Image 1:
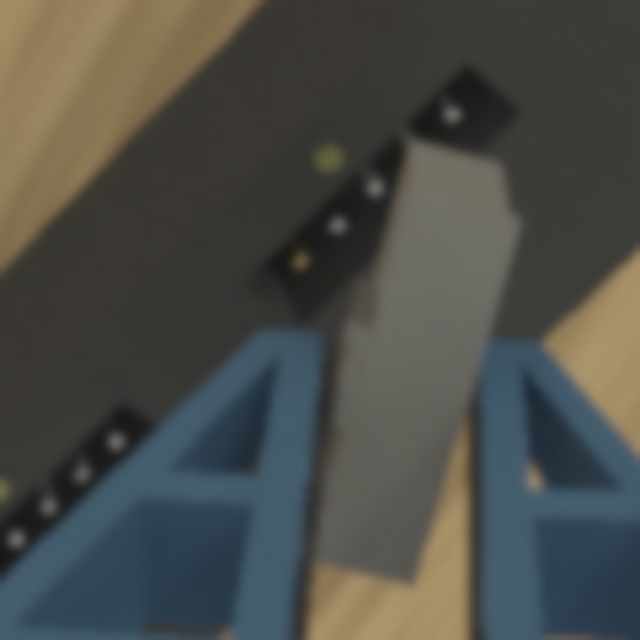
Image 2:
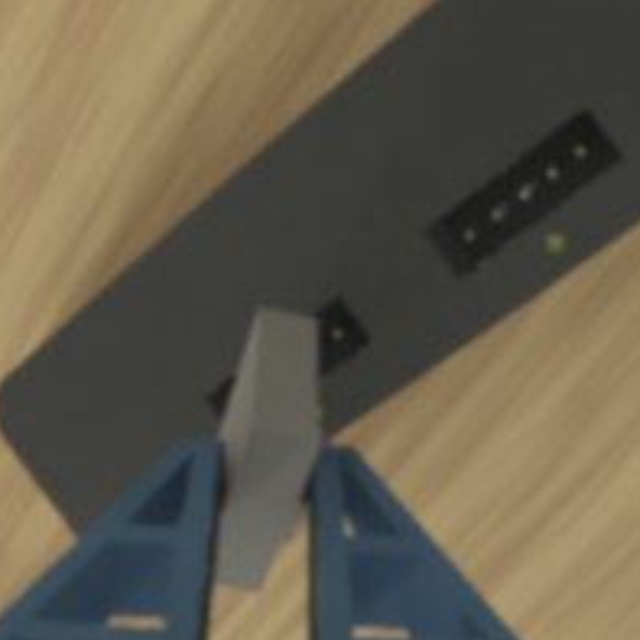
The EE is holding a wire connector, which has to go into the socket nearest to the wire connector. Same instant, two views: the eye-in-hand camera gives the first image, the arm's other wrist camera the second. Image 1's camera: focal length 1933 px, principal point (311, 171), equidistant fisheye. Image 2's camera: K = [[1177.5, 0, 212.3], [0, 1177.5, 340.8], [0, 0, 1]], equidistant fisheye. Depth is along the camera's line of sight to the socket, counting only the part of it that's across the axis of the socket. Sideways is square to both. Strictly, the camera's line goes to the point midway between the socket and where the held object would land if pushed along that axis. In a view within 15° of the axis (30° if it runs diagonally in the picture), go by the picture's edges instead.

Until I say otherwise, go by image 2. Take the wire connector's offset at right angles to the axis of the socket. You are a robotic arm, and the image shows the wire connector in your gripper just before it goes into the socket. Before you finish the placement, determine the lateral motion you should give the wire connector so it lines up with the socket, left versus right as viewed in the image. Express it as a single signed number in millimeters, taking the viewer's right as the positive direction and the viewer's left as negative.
-2 mm
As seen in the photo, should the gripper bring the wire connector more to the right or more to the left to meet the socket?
It should bring it more to the left.
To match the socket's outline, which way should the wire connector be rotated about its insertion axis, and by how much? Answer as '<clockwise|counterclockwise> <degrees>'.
clockwise 31
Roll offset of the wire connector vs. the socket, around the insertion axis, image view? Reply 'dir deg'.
ccw 31
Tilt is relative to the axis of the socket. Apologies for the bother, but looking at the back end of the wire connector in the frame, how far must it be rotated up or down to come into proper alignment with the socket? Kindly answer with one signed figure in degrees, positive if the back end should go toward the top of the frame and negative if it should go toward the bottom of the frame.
+22°
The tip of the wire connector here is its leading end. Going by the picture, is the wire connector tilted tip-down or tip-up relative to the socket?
tip-up
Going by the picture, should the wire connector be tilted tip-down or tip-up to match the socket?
tip-down
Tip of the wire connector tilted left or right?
Left
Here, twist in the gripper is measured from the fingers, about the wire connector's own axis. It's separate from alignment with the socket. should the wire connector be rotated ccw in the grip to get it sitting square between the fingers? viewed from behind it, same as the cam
yes
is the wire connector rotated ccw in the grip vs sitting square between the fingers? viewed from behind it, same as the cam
no
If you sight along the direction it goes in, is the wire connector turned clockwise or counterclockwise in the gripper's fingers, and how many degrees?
Clockwise, 12 degrees
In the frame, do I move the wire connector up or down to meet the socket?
down
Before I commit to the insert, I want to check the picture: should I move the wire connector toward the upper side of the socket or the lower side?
Move it toward the lower side in the picture.
